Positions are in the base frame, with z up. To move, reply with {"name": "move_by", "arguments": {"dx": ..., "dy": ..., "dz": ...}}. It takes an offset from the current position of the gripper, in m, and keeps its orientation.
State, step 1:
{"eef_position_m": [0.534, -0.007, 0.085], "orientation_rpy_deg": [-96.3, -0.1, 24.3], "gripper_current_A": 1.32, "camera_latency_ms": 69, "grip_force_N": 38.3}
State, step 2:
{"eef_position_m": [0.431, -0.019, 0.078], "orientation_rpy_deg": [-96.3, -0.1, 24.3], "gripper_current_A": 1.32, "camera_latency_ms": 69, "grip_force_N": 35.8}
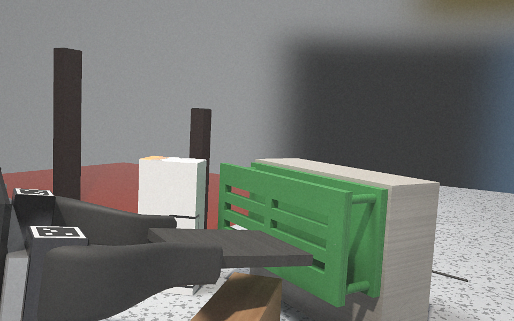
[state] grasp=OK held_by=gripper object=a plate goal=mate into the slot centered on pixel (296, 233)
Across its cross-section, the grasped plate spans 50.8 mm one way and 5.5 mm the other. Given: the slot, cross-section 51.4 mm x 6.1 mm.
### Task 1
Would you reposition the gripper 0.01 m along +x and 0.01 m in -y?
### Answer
{"name": "move_by", "arguments": {"dx": 0.010, "dy": -0.010, "dz": 0.000}}
